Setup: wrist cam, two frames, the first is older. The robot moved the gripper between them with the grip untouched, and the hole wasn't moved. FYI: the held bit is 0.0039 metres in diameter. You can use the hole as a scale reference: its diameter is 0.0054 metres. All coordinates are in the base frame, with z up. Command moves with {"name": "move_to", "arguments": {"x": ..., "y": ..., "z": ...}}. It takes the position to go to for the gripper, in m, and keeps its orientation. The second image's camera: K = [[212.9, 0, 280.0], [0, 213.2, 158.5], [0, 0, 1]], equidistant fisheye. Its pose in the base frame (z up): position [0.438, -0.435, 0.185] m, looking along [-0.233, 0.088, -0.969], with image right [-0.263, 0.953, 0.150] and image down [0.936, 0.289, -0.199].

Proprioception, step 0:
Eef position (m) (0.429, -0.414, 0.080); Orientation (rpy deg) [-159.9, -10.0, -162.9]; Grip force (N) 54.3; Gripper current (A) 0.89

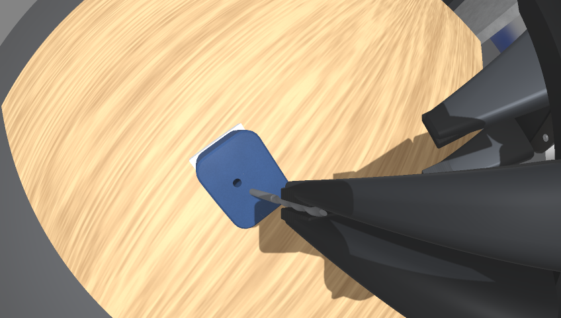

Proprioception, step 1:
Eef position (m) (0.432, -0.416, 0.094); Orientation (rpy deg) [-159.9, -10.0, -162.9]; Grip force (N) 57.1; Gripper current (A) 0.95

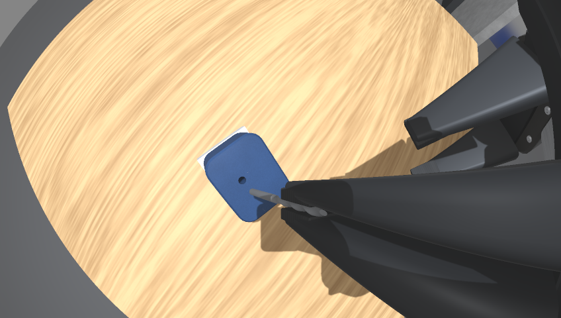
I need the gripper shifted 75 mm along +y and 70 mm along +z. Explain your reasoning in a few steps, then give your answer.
Now at (0.432, -0.416, 0.094)
Move by (0.000, 0.075, 0.070)
x: 0.432 + 0.000 = 0.432
y: -0.416 + 0.075 = -0.341
z: 0.094 + 0.070 = 0.164
Final answer: {"name": "move_to", "arguments": {"x": 0.432, "y": -0.341, "z": 0.164}}
